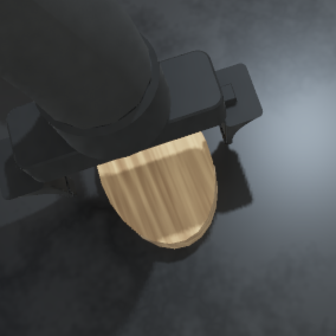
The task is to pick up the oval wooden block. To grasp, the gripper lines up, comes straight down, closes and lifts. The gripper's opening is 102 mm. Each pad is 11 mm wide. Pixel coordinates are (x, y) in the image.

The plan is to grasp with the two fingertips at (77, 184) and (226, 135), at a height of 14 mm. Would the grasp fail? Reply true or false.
false
